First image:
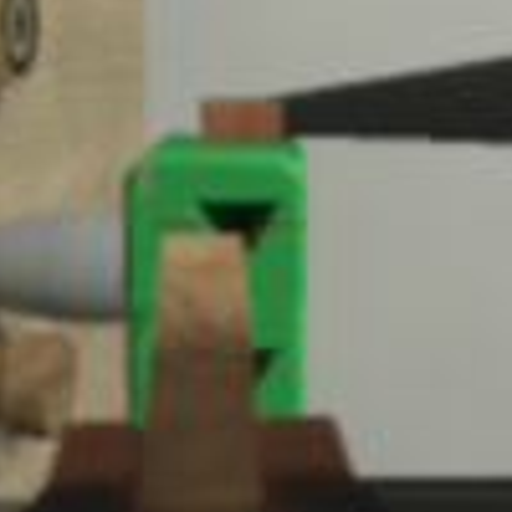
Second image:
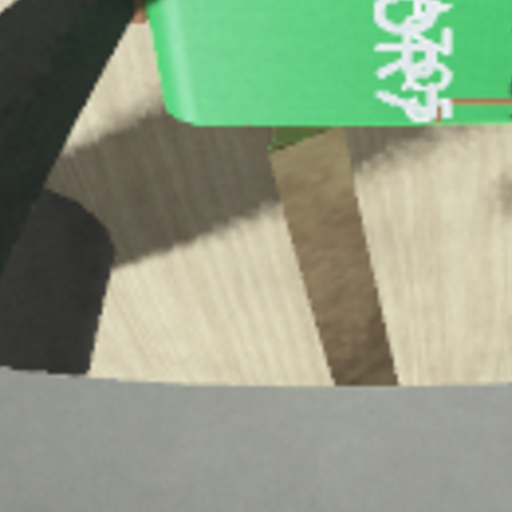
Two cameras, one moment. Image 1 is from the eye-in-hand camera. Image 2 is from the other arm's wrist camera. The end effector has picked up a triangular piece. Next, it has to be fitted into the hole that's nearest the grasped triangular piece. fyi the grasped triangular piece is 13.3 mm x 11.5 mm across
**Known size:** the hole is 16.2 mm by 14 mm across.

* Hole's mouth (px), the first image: (235, 227)
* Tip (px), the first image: (203, 255)
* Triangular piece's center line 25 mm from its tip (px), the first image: (202, 302)
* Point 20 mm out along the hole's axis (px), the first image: (230, 247)
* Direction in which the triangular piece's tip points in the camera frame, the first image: [-0.08, -0.50, 0.86]
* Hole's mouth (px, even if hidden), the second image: (265, 80)
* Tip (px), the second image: (296, 127)
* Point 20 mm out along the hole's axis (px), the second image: (279, 183)
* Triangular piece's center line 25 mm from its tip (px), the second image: (324, 245)
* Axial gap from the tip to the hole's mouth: 12.6 mm
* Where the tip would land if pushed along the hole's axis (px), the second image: (289, 61)
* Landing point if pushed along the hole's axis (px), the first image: (207, 242)
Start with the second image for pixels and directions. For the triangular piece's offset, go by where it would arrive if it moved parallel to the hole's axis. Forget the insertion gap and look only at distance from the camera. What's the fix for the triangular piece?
Move it toward the camera.
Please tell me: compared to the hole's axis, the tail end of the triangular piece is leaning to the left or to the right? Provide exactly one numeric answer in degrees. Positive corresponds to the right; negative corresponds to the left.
5.2
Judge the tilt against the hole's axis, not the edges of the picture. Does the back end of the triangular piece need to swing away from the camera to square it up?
Yes
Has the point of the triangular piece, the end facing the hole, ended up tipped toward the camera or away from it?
Away from it
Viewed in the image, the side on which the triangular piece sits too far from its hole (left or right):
Right
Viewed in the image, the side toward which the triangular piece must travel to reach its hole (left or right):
Left
